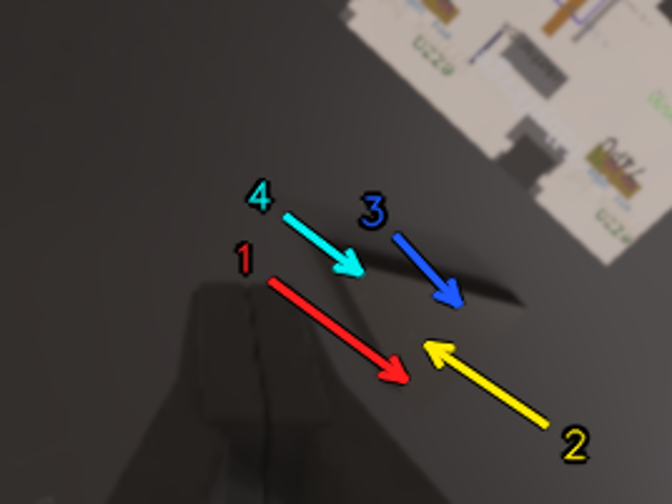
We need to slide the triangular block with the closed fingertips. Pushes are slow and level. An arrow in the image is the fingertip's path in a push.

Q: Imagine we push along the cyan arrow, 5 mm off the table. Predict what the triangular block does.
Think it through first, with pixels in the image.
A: The push goes from [287, 217] to [359, 272].
In the image, it goes mostly right.
The center of mass is at [420, 320].
The push's line passes through the center of mass.
Pushing right, through the center of mass, slides it with almost no turn.
Answer: It slides along with almost no turn.
